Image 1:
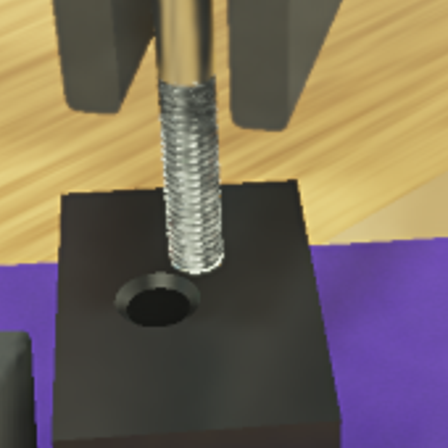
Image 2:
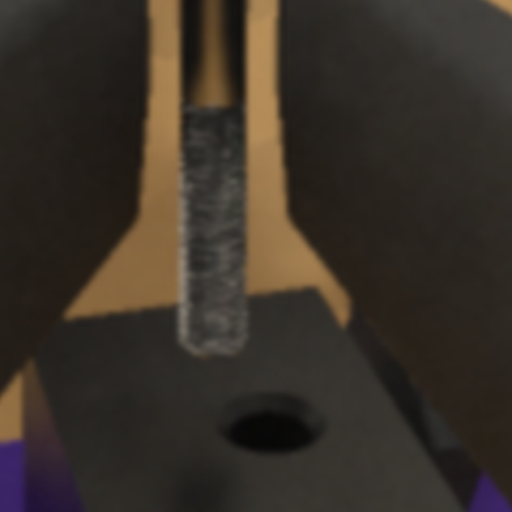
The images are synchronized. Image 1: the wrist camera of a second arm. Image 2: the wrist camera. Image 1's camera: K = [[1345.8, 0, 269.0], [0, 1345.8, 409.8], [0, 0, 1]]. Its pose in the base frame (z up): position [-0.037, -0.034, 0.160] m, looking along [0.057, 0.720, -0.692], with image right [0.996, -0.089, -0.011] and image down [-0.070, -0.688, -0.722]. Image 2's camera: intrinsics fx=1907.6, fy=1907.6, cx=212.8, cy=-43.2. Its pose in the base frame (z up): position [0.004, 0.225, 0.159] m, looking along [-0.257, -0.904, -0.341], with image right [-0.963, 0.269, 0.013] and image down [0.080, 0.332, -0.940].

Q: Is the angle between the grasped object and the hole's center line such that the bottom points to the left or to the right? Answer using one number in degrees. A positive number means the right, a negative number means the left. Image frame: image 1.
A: 0
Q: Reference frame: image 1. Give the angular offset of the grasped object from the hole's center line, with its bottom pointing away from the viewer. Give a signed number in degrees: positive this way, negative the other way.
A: 2
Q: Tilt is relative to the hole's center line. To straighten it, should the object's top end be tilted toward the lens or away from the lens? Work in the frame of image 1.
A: Away from the lens, 2 degrees.
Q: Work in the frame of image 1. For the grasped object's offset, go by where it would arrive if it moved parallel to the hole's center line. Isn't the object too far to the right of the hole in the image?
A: Yes
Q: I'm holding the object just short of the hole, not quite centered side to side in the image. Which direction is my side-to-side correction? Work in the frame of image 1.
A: Leftward.
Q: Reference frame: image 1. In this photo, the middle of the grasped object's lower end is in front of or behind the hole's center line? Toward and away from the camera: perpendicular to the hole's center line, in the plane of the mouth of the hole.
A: In front
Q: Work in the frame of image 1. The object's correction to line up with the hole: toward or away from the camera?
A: Away
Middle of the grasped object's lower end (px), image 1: (196, 258)
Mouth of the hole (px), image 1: (157, 299)
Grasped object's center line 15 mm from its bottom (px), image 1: (190, 142)
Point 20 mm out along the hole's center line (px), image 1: (144, 150)
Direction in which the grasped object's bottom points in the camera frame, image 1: [0.00, 0.70, 0.71]
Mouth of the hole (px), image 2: (270, 422)
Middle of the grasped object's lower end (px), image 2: (213, 341)
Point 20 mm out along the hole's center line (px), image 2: (276, 220)
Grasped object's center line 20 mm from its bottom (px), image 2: (213, 131)
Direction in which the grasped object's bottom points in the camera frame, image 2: [0.00, 0.95, 0.32]
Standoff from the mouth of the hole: 7.5 mm
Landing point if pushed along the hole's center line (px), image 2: (212, 414)
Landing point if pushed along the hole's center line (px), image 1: (199, 310)
